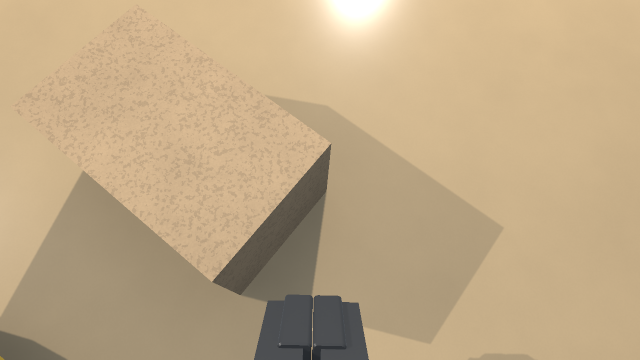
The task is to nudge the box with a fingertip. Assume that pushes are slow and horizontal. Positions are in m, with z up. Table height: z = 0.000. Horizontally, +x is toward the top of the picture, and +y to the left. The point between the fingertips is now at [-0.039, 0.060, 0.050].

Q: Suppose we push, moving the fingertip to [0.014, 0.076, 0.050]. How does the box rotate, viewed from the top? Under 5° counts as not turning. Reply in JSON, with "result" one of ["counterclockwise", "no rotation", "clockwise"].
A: {"result": "counterclockwise"}
